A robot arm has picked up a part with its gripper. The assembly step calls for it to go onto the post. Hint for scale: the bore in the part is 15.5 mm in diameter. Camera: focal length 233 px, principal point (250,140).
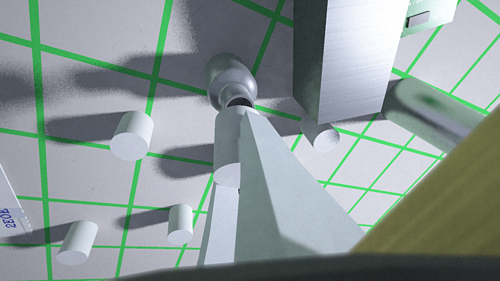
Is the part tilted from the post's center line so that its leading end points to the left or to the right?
Right
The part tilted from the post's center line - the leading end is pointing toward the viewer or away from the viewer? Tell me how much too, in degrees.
16 degrees toward
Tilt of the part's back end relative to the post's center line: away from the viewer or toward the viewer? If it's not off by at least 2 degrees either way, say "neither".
Away
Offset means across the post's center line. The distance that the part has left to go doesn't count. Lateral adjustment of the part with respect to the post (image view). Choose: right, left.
Right
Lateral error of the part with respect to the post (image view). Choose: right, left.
Left
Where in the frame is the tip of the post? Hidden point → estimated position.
(239,109)
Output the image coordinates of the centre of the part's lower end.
(238,121)
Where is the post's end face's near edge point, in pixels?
(234,95)
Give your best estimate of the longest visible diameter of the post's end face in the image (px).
32
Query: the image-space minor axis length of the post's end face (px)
28
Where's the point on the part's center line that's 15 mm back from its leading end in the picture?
(239,153)
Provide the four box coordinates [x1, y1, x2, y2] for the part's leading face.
[215, 104, 261, 135]
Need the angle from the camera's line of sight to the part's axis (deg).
49
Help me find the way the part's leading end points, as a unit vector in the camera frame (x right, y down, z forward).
[-0.06, -0.80, 0.59]
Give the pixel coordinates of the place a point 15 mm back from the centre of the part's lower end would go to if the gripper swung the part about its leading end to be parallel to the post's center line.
(245,143)
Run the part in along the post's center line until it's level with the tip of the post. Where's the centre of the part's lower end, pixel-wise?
(234,110)
